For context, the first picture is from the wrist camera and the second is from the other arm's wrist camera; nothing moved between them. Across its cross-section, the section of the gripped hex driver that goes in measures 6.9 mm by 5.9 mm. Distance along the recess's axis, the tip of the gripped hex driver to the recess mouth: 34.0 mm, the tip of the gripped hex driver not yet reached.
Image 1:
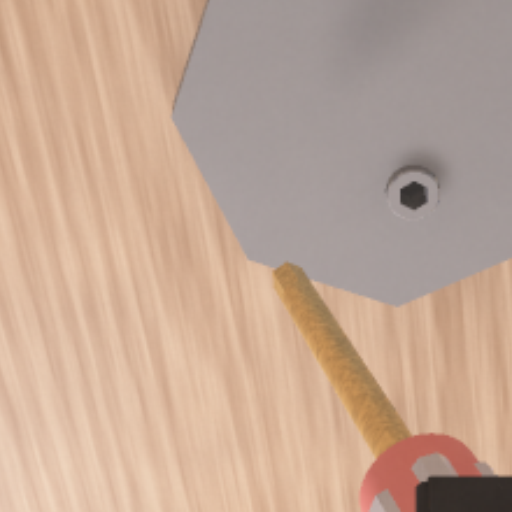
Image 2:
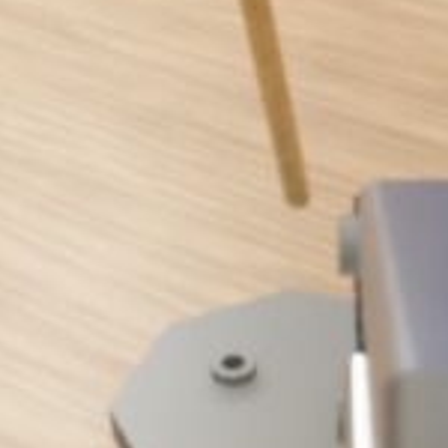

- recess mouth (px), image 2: (233, 362)
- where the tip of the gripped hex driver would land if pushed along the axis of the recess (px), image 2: (303, 309)
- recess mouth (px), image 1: (414, 195)

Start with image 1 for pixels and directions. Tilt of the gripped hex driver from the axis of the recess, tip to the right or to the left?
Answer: left
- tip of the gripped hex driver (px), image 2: (298, 201)
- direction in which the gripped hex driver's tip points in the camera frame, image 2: [0.15, 0.65, 0.75]
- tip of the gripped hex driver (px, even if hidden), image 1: (286, 276)
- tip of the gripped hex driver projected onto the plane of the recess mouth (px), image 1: (282, 210)
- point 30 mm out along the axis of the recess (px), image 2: (225, 266)
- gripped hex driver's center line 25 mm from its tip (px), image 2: (282, 125)

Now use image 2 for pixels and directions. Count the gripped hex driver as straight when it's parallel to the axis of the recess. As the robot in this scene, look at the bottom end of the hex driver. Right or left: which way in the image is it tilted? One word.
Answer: right

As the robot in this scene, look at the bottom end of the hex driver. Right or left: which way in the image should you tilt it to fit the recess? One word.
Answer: left

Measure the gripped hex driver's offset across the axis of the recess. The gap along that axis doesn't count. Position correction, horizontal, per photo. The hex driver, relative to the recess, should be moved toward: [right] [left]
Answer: Left

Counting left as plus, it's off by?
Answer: -20 mm

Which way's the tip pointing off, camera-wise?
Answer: Away from the camera.

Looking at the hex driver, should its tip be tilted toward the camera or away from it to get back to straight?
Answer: toward
